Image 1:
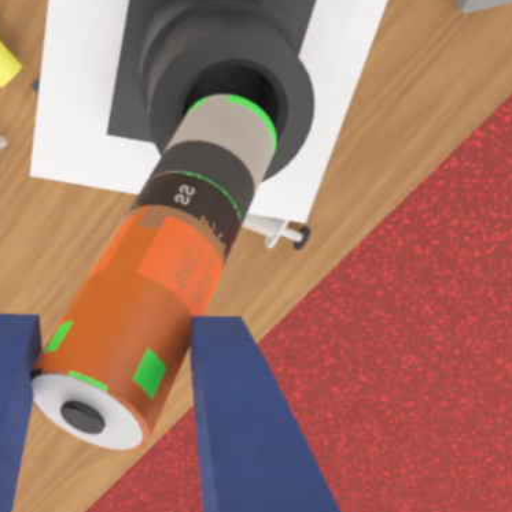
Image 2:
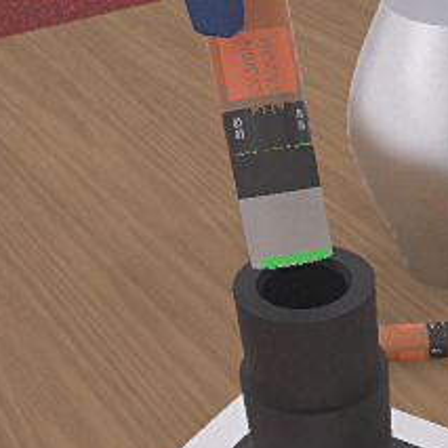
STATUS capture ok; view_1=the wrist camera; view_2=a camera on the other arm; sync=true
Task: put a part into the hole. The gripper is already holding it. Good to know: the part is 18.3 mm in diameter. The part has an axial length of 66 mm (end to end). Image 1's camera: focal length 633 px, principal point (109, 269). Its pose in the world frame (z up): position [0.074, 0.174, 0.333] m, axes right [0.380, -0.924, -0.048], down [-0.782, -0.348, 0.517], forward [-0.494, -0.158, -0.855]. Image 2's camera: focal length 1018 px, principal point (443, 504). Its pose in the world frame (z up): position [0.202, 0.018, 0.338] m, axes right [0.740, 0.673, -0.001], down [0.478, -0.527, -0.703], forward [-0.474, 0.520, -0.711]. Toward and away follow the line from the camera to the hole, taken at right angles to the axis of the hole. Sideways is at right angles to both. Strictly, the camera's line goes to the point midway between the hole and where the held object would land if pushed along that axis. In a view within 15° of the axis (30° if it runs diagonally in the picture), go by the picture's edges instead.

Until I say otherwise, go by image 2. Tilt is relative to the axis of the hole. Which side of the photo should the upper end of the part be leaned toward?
The right.

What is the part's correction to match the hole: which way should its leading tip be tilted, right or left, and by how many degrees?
Left, 4 degrees

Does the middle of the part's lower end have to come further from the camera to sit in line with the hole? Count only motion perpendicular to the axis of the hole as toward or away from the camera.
No

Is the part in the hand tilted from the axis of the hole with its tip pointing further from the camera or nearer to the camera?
Nearer
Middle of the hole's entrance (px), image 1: (231, 115)
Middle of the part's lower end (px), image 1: (229, 135)
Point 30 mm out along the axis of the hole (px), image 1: (253, 174)
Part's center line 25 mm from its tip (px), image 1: (185, 218)
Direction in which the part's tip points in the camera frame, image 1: [0.41, -0.69, 0.59]
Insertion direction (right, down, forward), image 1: [0.05, -0.52, 0.85]
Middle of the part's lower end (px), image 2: (293, 262)
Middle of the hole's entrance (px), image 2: (304, 281)
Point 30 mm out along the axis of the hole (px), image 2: (289, 156)
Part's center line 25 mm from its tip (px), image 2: (270, 145)
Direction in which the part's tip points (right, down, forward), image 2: [0.15, 0.94, 0.32]
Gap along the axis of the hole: 4 mm
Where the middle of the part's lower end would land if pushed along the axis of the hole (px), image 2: (295, 278)
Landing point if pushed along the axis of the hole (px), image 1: (226, 128)

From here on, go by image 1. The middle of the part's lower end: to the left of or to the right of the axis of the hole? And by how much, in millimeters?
2 mm left
